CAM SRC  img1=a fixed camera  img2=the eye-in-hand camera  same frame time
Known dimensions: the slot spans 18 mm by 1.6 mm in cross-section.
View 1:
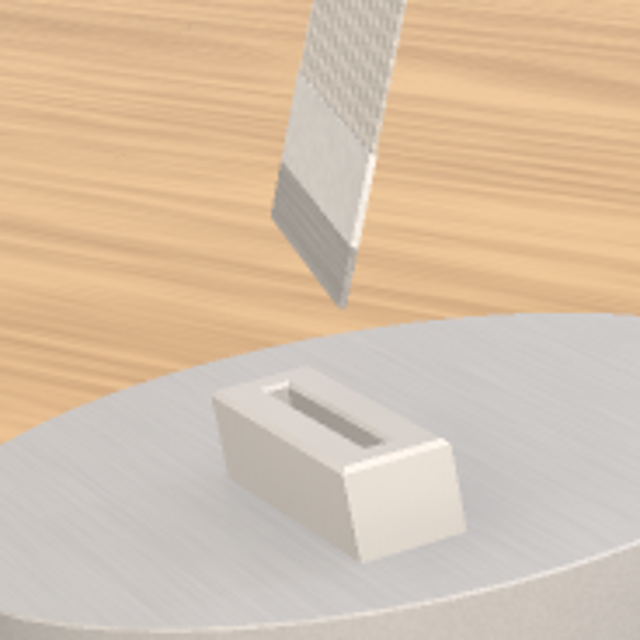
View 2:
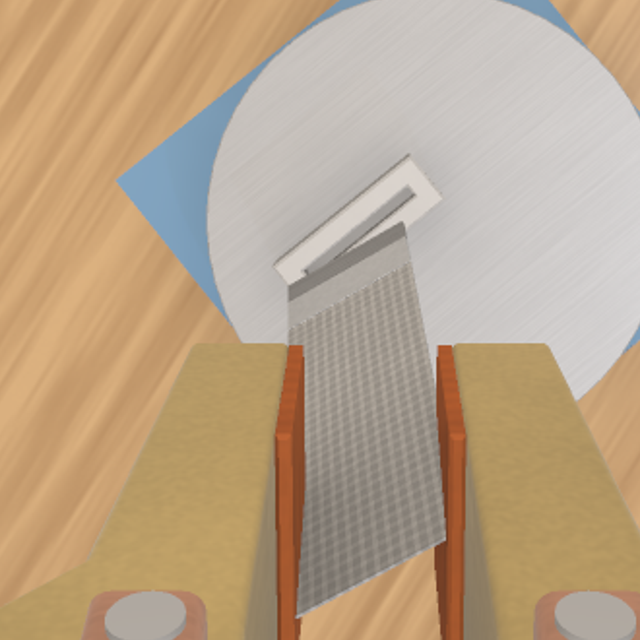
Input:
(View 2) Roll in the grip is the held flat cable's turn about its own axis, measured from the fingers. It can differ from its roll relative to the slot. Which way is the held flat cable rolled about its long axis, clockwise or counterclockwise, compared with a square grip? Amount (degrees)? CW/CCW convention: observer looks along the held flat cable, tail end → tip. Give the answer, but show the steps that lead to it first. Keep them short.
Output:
Across its tip, its midline runs from [290, 286] to [401, 223]
Square in the fingers, that would run from [279, 257] to [410, 252]
So it's rolled about 31° counterclockwise
Final answer: counterclockwise, 31°
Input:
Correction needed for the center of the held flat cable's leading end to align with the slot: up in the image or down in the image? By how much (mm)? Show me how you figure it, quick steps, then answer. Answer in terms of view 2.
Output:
Tip at [345, 255], slot at [359, 233]
Gap along the axis ≈ 10.8 mm
Pushed straight in, it lands at [346, 244]
Its miss has a component of 10.8 px down in the image
Scale that way ≈ 7.47 px/mm
Offset = 10.8 / 7.47 = 1.4 mm
Final answer: up, 1.4 mm
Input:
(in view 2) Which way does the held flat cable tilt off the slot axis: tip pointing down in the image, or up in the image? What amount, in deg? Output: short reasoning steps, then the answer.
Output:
Tip at [345, 255]
50 mm back along its center line: [371, 541]
If it were straight, that would be at [336, 335]
The difference has a component of 218.4 px down in the image
At about 11.82 px/mm, that's 218.4 / 11.82 = 18.5 mm
Its tail end leans asin(18.5 / 50) = 22° that way, so its tip points up in the image
Final answer: up, 22°
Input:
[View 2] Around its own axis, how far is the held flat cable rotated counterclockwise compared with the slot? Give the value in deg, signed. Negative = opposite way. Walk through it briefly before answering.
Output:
Across its tip, its midline runs from [290, 286] to [401, 223]
Matched to the slot, that would run from [294, 292] to [397, 217]
So it's rolled about 7° clockwise
Final answer: -7
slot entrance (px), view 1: [325, 413]
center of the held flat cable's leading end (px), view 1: [307, 261]
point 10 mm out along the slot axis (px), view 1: [295, 267]
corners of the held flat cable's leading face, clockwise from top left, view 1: [271, 218], [278, 219], [345, 307], [337, 306]
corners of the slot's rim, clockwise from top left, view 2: [303, 271], [407, 186], [415, 195], [310, 280]
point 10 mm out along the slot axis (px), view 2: [358, 242]
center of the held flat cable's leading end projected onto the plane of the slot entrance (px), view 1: [338, 420]
